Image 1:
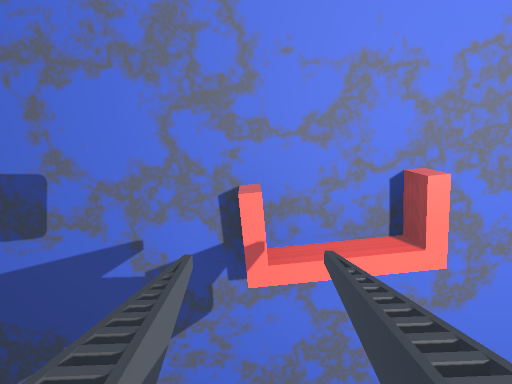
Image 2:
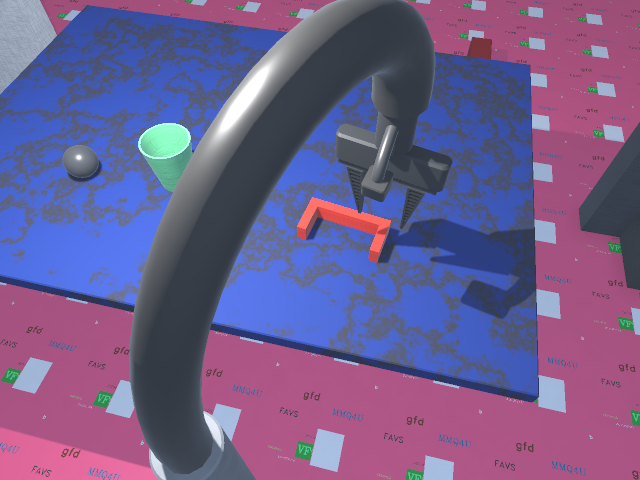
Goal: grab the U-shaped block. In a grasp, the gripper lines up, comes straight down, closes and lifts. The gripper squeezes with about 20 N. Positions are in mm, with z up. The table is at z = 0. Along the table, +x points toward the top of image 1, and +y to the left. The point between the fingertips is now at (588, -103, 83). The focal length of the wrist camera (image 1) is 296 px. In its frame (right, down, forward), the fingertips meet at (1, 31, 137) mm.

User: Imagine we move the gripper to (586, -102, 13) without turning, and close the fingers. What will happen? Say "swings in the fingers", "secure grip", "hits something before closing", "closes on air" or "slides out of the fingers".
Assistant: secure grip

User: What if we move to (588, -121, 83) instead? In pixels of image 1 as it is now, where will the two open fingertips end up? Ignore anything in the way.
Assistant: (231, 260) and (362, 256)

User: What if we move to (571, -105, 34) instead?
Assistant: (211, 251) and (306, 248)
